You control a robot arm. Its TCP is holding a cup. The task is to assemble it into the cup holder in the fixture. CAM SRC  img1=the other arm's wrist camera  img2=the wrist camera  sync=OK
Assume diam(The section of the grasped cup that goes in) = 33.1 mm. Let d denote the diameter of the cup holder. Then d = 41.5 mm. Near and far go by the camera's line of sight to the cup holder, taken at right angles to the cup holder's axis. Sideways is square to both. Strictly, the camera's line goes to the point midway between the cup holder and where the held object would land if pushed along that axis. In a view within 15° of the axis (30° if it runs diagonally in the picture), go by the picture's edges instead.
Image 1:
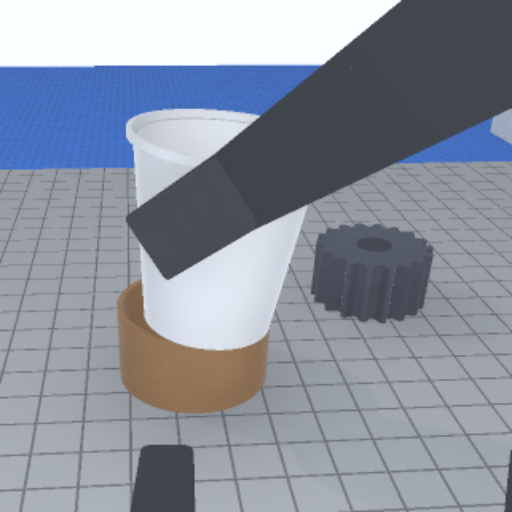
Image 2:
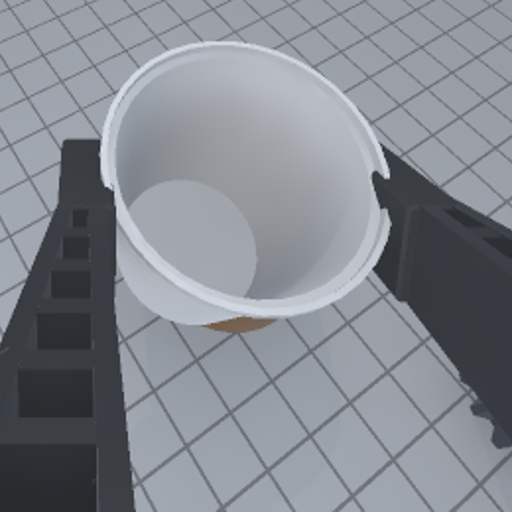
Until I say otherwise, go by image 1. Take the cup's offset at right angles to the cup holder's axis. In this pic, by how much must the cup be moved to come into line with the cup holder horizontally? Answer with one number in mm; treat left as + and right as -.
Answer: +3.6 mm
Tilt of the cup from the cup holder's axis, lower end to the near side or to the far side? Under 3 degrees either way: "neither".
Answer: neither
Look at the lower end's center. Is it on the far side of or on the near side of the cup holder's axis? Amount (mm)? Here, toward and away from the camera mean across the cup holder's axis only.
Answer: 18.0 mm to the near side
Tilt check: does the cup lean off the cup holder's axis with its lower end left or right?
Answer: Left
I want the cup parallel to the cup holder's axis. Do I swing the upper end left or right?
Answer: Left
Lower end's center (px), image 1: [206, 317]
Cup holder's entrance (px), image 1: [193, 302]
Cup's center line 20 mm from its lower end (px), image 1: [215, 246]
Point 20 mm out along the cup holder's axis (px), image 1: [194, 238]
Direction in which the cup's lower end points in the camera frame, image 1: [-0.09, 0.87, 0.49]
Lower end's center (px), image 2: [187, 246]
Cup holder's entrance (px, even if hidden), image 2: [239, 210]
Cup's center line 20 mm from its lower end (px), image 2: [206, 217]
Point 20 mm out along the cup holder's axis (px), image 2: [257, 173]
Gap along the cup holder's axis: 5.4 mm
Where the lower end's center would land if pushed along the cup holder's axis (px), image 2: [184, 254]
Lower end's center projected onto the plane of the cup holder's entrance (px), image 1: [206, 334]
